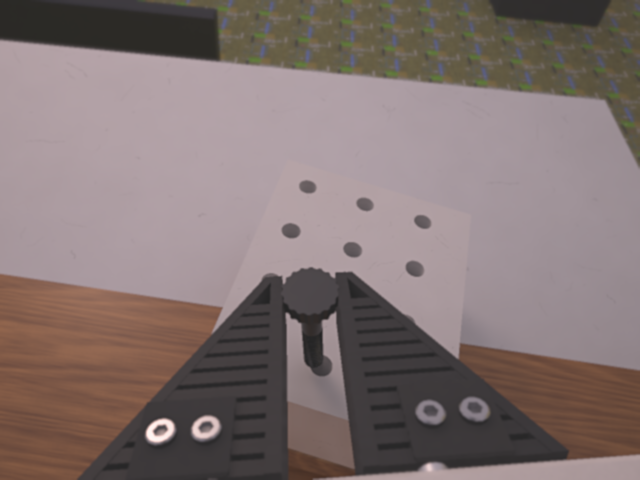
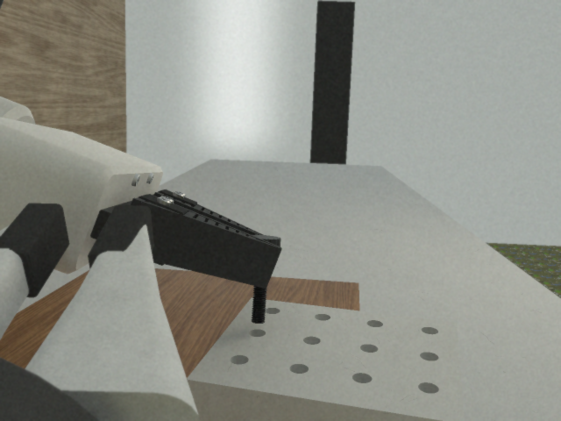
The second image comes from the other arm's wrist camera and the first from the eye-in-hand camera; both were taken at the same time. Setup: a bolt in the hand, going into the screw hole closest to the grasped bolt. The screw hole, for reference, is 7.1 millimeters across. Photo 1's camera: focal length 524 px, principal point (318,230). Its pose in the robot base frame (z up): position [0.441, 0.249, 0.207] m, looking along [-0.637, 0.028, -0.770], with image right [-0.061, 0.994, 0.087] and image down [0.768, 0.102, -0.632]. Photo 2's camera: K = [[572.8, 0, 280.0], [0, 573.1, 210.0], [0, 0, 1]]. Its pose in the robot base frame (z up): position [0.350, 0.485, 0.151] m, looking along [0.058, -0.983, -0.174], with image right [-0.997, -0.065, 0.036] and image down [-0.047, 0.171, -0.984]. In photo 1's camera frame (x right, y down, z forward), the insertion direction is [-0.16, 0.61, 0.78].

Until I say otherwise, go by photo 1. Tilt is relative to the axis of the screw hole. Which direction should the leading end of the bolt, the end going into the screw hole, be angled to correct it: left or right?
left

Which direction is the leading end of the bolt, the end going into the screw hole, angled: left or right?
right
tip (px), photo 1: (313,359)
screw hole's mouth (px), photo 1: (321,365)
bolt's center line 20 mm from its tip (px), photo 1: (311,324)
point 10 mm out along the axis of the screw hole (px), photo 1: (326,351)
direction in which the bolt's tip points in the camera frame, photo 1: [0.02, 0.66, 0.75]
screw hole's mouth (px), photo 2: (257,333)
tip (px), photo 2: (257,322)
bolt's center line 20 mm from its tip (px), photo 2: (261,275)
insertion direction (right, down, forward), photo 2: [-0.02, 0.97, 0.25]
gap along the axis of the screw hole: 4 mm
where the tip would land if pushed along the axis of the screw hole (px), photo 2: (257,329)
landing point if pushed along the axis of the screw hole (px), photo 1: (311,364)
